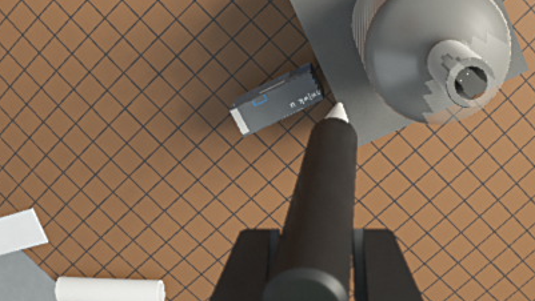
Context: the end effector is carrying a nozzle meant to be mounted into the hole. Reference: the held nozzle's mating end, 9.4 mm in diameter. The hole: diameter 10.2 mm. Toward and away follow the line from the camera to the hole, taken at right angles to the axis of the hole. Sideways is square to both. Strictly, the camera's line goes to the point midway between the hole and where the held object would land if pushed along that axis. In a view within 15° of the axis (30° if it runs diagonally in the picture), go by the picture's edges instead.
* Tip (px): (339, 105)
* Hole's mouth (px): (471, 83)
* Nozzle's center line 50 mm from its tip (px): (329, 162)
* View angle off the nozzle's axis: 14.2°
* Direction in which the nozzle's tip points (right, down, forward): [0.07, -0.16, 0.98]
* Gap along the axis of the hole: 0.48 cm

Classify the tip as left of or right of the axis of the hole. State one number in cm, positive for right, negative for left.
-3.64

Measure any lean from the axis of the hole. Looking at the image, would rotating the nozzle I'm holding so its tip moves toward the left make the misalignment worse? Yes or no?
No

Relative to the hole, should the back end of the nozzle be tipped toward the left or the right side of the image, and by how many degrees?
Toward the right side, 3.5 degrees

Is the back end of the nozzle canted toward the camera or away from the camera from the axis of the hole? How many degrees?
Toward, 2.3°

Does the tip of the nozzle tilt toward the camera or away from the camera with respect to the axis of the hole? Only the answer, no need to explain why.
Away
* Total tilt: 4.2°
